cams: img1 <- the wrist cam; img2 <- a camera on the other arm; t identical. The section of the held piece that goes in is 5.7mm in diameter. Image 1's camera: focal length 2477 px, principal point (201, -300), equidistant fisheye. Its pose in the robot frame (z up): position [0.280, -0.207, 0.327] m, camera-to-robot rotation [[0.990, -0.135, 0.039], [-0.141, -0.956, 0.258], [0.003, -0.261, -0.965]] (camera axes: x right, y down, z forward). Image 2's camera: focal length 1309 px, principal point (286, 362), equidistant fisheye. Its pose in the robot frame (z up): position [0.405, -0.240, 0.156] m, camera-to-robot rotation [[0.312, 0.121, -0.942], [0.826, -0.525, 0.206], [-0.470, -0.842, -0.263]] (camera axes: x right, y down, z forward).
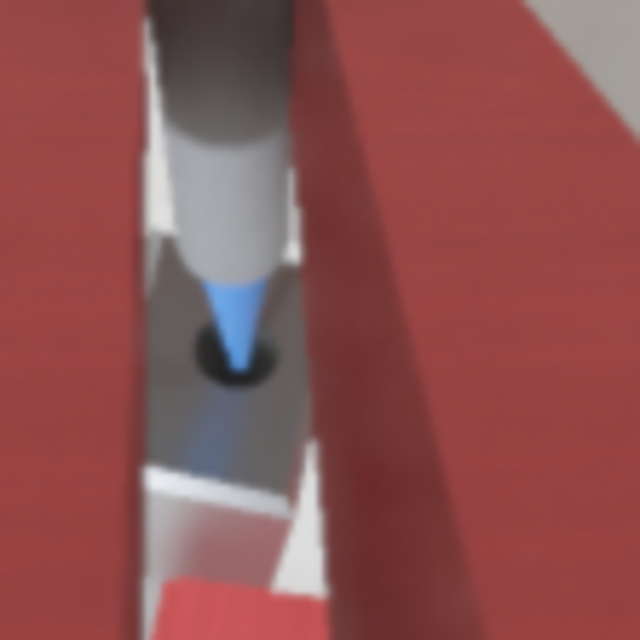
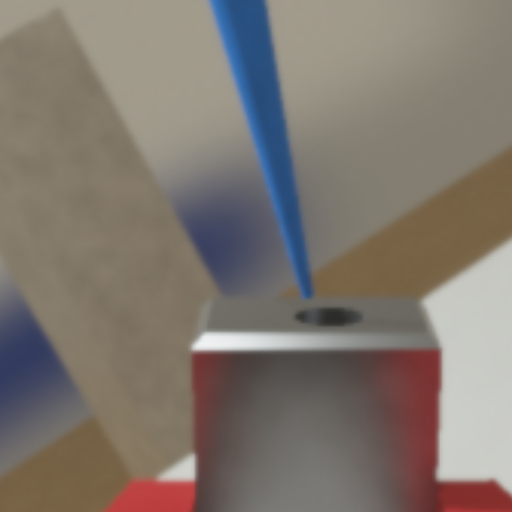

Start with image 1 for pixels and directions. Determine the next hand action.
Swing the held piece's tail end 5 deg to the right and 13 deg away from the viewer, pivoting on its tip. Move the held piece 0.6 mm to the left and 2.1 mm away from the viewer. Then push it straight in.
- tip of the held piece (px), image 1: (240, 363)
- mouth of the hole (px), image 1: (236, 351)
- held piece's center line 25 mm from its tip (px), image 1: (235, 269)
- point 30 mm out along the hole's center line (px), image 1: (283, 156)
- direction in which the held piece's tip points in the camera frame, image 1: [0.03, 0.51, 0.86]
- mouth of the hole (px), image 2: (329, 316)
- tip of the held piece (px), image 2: (308, 297)
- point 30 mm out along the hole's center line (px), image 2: (331, 11)
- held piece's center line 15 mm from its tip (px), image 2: (273, 148)
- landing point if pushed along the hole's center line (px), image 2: (308, 317)
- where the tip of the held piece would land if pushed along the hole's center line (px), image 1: (237, 374)

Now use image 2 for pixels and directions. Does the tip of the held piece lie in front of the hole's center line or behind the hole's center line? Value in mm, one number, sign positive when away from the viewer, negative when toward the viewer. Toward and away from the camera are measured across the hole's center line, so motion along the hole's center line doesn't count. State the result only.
-0.6

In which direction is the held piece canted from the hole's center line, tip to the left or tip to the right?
right

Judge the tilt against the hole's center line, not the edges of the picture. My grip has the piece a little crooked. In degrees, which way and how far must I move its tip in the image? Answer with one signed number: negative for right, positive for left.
13°
